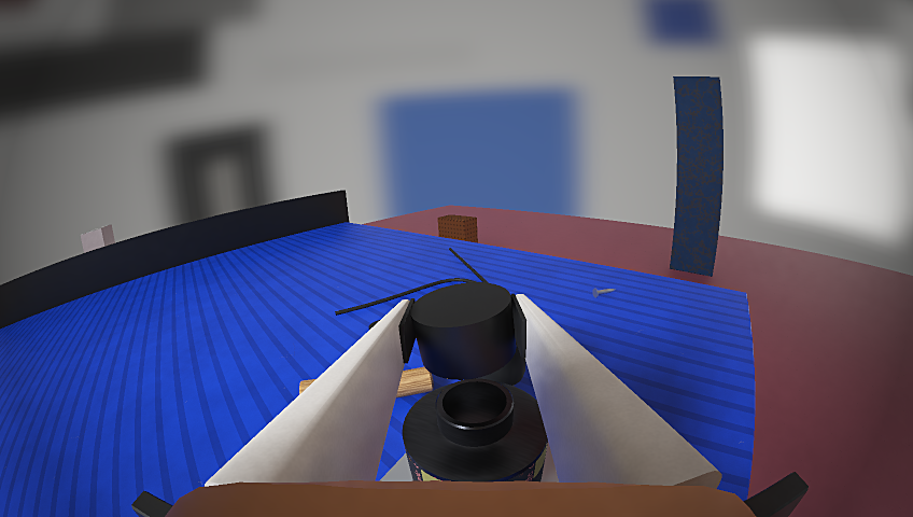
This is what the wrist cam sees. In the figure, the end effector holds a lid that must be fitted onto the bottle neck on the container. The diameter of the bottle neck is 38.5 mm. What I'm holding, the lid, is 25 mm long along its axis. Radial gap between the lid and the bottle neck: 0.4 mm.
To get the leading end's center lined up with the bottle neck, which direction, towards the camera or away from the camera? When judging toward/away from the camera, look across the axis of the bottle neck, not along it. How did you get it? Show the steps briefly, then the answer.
Leading end at (468, 351), bottle neck at (474, 400)
Gap along the axis ≈ 27.8 mm
Pushed straight on, it lands at (471, 397)
Its miss has a component of 4.1 px away from the camera
Scale that way ≈ 1.3 px/mm
Offset = 4.1 / 1.3 = 3.2 mm
Answer: Towards
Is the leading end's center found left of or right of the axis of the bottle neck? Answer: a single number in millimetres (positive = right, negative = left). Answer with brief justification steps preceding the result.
Leading end at (468, 351), bottle neck at (474, 400)
Gap along the axis ≈ 27.8 mm
Pushed straight on, it lands at (471, 397)
Its miss has a component of 3.2 px left
Scale that way ≈ 2.03 px/mm
Offset = 3.2 / 2.03 = 1.6 mm
Answer: -1.6
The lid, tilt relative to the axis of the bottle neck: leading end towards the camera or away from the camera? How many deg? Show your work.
Leading end at (468, 351)
20 mm back along its center line: (461, 312)
If it were straight, that would be at (466, 311)
The difference has a component of 0.0 px away from the camera
At about 1.03 px/mm, that's 0.0 / 1.03 = 0.0 mm
Its upper end leans asin(0.0 / 20) = 0° that way
Answer: 0°
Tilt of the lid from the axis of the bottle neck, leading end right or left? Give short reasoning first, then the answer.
Leading end at (468, 351)
20 mm back along its center line: (461, 312)
If it were straight, that would be at (466, 311)
The difference has a component of 4.7 px left
At about 2.33 px/mm, that's 4.7 / 2.33 = 2.0 mm
Its upper end leans asin(2.0 / 20) = 6° that way, so its leading end points right
Answer: Right
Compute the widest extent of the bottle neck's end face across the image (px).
75 px
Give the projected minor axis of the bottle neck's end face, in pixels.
48 px
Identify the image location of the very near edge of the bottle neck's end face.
(475, 427)
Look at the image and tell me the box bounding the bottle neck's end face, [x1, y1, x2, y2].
[436, 378, 512, 427]
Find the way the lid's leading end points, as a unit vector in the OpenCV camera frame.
[0.16, 0.94, 0.29]
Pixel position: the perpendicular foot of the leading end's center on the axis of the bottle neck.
(472, 354)
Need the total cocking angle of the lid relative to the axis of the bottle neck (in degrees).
6°
